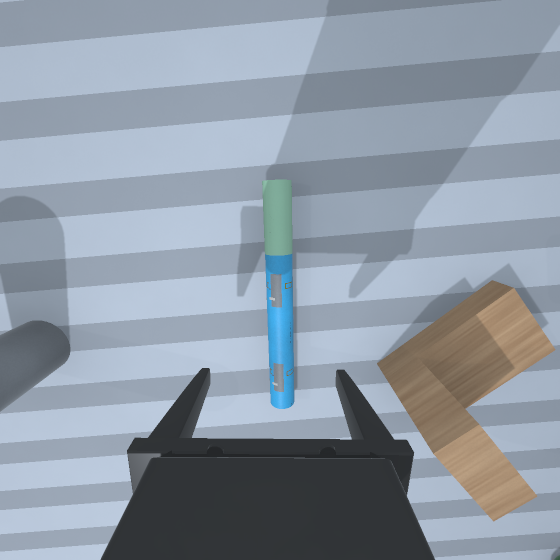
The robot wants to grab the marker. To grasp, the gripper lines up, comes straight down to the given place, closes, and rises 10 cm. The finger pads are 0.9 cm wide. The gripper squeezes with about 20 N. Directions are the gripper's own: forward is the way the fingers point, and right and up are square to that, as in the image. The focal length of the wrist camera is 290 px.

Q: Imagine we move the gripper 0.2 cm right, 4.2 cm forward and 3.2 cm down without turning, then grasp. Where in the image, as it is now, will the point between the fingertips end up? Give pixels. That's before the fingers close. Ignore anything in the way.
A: [276, 382]

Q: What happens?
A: It's held firmly, and lifts cleanly.

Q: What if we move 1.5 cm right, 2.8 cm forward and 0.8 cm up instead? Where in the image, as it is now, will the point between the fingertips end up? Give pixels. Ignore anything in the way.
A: [300, 337]

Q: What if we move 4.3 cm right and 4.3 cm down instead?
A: [352, 448]

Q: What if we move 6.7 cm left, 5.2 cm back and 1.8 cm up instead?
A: [47, 419]

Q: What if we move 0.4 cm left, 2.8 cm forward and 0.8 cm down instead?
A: [266, 361]

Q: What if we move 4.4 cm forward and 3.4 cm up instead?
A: [274, 286]

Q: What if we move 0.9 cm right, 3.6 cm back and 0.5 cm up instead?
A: [295, 419]

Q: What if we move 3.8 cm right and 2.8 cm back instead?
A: [367, 417]
